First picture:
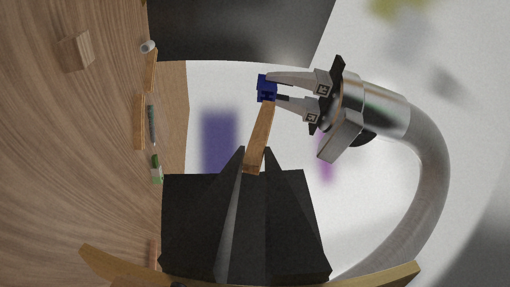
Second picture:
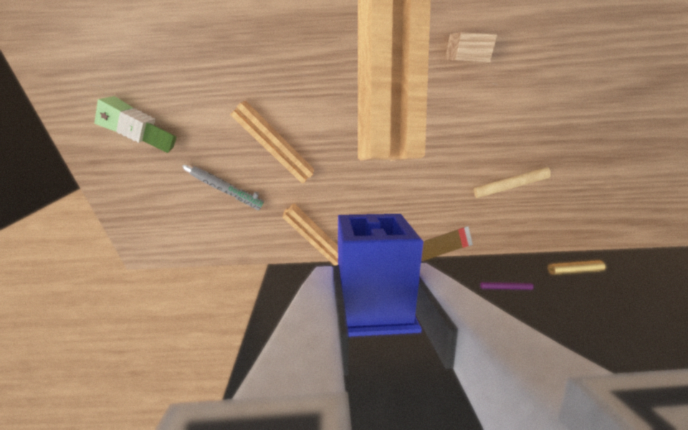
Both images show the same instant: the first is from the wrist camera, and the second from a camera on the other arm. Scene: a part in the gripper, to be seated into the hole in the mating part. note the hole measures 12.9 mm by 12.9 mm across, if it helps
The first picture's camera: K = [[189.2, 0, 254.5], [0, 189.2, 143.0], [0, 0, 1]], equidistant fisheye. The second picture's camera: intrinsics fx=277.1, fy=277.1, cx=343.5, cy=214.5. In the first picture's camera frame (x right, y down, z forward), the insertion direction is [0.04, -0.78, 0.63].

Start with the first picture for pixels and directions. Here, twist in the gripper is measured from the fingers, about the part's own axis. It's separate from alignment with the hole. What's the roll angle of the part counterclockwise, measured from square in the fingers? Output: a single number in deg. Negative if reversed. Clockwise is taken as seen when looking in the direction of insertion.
-0.1
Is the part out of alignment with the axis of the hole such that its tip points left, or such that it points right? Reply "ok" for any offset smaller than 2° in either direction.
right
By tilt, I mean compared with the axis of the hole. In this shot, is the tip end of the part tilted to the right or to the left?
It's tilted to the right.
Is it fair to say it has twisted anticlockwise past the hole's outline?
Yes
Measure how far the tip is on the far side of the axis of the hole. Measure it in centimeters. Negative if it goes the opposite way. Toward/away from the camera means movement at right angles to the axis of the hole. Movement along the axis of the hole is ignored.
-0.2
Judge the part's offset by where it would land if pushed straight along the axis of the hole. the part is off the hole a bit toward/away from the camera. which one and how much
toward, 2 mm
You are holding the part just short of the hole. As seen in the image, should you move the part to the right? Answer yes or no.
No
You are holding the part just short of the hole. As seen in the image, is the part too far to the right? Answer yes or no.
Yes
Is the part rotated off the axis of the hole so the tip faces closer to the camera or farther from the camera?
farther
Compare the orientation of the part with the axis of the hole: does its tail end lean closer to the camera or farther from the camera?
closer
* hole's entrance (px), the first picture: (266, 96)
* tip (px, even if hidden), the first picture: (269, 105)
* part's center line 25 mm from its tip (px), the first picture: (264, 122)
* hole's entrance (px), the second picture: (375, 225)
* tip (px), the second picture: (388, 159)
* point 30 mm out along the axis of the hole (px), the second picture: (381, 104)
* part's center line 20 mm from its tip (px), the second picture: (390, 70)
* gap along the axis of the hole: 1.8 cm
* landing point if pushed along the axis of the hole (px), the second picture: (384, 227)
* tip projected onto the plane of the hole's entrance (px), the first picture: (269, 94)
